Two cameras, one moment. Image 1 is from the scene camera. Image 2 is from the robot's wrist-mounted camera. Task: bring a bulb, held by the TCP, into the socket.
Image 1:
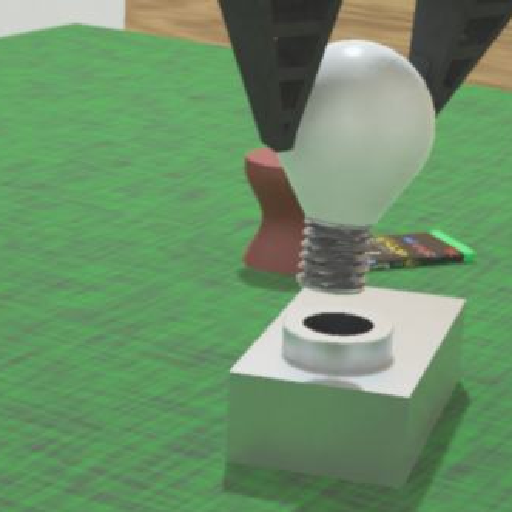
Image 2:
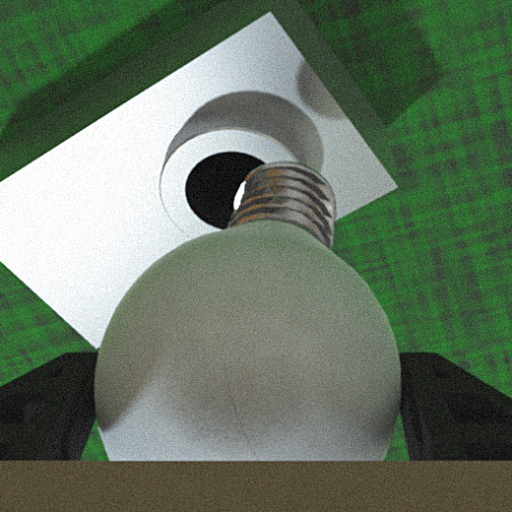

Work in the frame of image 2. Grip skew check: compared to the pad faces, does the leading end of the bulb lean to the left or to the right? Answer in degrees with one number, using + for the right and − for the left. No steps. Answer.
6.5
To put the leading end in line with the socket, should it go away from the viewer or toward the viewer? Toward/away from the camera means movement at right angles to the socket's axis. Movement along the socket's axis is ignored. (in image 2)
Away
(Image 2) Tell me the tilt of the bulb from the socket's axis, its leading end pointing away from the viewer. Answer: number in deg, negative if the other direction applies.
-0.9
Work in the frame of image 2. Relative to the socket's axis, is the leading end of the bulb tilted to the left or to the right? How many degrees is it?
Right, 6.4°
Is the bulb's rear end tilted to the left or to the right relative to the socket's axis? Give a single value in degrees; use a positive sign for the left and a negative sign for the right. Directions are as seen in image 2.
6.4
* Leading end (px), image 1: x=330, y=287
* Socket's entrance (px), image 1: x=338, y=323
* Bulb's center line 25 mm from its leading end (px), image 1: x=344, y=183
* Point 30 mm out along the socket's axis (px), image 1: x=345, y=206
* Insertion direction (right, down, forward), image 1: [-0.05, 0.93, 0.35]
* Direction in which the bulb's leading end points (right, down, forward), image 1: [-0.13, 0.95, 0.28]
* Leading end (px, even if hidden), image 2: x=287, y=200
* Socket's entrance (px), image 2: x=232, y=192
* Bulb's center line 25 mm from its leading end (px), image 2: x=265, y=302
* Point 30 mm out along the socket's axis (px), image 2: x=219, y=302
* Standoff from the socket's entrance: 13 mm
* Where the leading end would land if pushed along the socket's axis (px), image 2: x=288, y=158
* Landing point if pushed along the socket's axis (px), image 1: x=327, y=340
